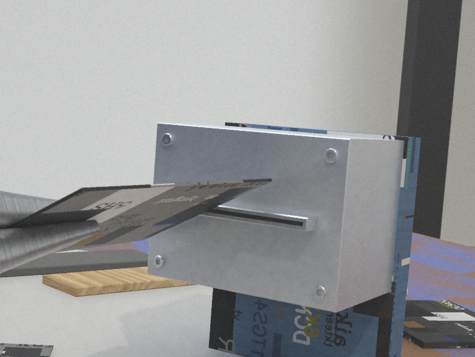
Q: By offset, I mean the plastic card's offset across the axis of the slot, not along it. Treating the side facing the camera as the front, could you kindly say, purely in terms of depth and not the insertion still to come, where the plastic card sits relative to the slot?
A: Behind it
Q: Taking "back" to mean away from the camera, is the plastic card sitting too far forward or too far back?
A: too far back
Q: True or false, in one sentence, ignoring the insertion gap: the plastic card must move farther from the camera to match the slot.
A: False, it must not move farther from the camera.
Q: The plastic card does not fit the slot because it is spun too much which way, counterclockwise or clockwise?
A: counterclockwise
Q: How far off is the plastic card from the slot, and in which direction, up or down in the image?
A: 1.5 mm up
